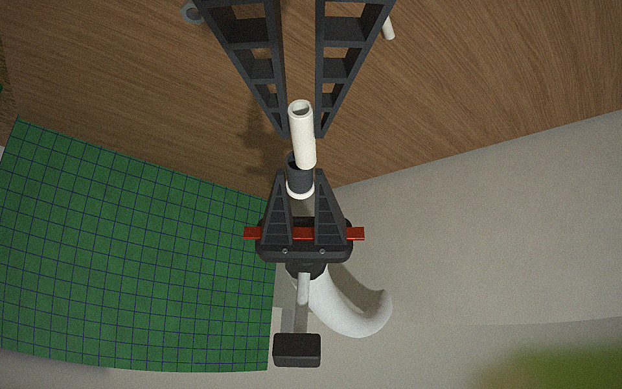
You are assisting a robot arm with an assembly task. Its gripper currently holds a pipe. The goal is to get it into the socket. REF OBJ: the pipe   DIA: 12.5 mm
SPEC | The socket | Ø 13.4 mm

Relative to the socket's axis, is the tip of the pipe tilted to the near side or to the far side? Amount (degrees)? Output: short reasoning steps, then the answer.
If it were straight, the pipe would be seen about 35° from end-on
It's seen about 31° from end-on
Its tail end leans 35 - 31 = 4° to the near side, so its tip points to the far side
Answer: Far side, 4°
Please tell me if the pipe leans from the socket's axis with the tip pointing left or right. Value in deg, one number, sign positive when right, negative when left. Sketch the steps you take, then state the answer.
Tip at [305, 160]
30 mm back along its center line: [302, 130]
If it were straight, that would be at [304, 127]
The difference has a component of 2.3 px left
At about 1.94 px/mm, that's 2.3 / 1.94 = 1.2 mm
Its tail end leans asin(1.2 / 30) = 2° that way, so its tip points right
Answer: 2
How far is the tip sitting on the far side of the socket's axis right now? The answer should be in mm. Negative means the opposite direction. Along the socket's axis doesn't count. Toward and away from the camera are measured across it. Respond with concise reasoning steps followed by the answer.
Tip at [305, 160], socket at [298, 160]
Gap along the axis ≈ 0.6 mm
Pushed straight in, it lands at [305, 161]
Its miss has a component of 0.9 px to the near side
Scale that way ≈ 1.38 px/mm
Offset = 0.9 / 1.38 = 0.7 mm
Answer: -0.7
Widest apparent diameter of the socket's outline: 22 px
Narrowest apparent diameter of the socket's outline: 18 px
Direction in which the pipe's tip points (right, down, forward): [0.04, 0.42, 0.91]
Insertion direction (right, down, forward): [0.00, 0.48, 0.88]
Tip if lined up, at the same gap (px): [298, 160]
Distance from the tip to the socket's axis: 4.2 mm
